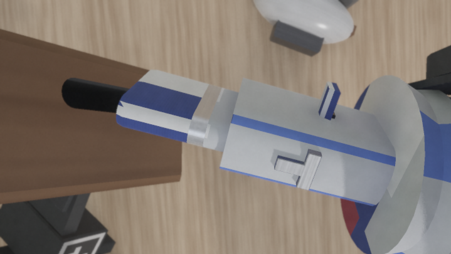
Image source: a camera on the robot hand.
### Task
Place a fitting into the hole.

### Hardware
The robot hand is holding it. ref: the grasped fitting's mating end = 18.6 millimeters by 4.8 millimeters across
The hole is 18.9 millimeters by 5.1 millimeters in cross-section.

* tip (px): [136, 94]
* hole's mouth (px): [108, 98]
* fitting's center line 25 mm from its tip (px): [282, 133]
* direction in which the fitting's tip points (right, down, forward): [-0.96, -0.25, -0.13]
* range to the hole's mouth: 7.7 cm
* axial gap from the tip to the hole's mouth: 10.2 mm
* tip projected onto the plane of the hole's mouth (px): [90, 95]
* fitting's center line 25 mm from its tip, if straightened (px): [277, 89]

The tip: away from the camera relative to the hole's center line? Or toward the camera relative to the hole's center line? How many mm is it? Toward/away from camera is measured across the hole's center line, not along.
3.9 mm toward

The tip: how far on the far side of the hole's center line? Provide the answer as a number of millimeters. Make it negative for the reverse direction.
-3.9

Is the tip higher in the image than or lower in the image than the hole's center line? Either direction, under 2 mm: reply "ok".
ok

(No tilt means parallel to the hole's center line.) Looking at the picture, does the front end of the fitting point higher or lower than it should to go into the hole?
higher

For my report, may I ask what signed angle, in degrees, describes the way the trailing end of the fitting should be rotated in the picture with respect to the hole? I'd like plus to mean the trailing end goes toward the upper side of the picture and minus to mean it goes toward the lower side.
+17.2°

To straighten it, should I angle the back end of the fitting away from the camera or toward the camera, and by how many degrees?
Toward the camera, 27.7 degrees

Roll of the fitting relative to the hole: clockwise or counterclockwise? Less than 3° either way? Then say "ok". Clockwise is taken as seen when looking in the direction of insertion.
counterclockwise

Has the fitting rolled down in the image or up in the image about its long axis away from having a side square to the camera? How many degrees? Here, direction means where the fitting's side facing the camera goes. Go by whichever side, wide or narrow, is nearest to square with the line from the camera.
23.5° down
